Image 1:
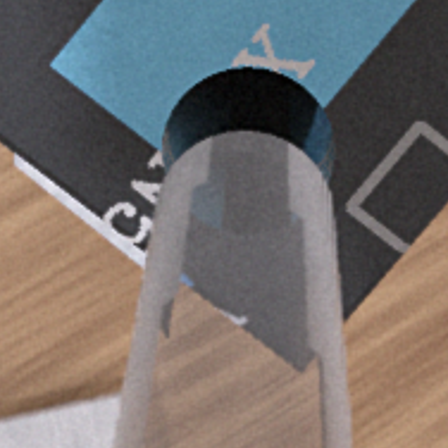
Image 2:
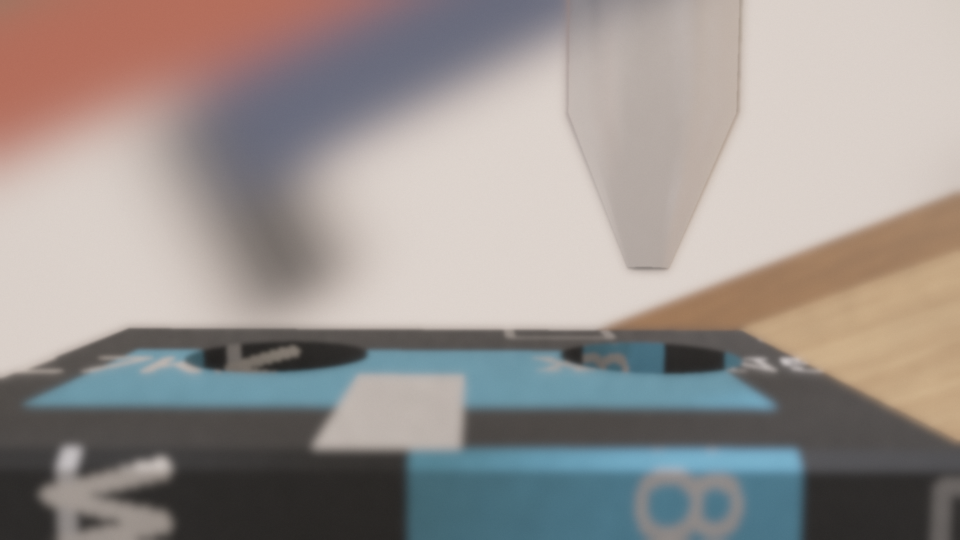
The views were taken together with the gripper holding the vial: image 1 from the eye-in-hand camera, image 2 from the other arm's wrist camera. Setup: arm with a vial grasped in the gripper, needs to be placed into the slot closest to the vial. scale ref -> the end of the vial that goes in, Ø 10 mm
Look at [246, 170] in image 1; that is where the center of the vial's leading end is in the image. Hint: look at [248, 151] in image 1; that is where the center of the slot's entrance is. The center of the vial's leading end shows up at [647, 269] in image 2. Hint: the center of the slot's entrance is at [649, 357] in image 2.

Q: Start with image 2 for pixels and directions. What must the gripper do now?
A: It's lined up and straight, so slide it straight in.
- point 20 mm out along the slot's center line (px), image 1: [242, 257]
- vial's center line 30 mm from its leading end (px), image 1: [237, 360]
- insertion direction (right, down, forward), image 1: [-0.01, -0.18, 0.98]
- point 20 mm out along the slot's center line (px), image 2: [656, 13]
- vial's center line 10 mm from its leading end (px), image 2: [651, 96]
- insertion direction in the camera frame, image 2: [0.00, 1.00, 0.08]
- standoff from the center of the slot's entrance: 5.3 mm
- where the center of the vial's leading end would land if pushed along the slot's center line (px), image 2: [646, 357]
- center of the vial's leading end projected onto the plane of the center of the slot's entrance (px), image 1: [247, 146]
